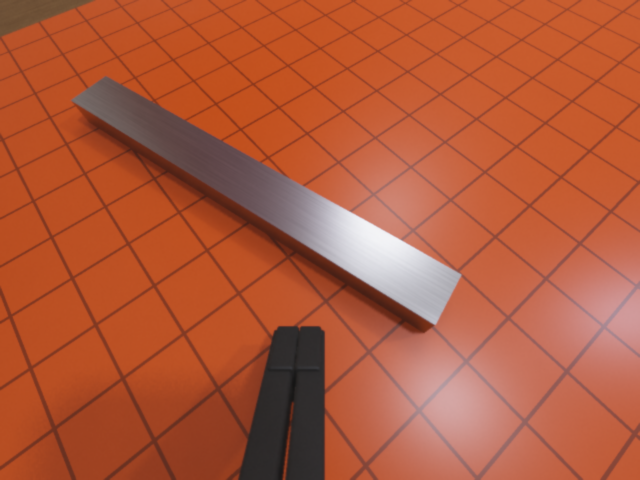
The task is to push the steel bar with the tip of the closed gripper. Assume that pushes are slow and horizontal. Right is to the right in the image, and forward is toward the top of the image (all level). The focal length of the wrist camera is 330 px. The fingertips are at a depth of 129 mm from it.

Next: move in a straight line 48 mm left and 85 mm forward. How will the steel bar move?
It slides along with almost no turn.

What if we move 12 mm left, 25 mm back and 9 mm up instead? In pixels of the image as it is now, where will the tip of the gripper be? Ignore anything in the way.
(260, 415)
